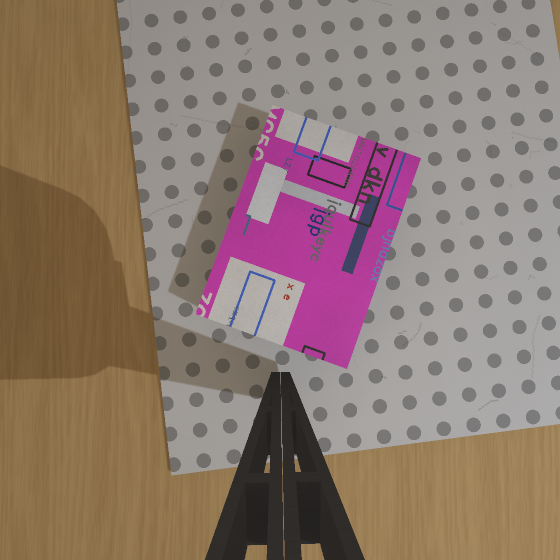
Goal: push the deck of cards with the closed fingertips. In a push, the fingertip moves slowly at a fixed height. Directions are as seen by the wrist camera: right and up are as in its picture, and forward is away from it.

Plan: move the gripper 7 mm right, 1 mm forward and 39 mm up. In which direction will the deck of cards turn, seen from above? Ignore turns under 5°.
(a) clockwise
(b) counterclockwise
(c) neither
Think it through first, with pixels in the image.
The push goes from (280, 388) to (296, 297).
In the image, it goes mostly up.
The center of mass is at (307, 239).
The push's line passes through the center of mass.
Pushing up, through the center of mass, slides it with almost no turn.
Answer: c
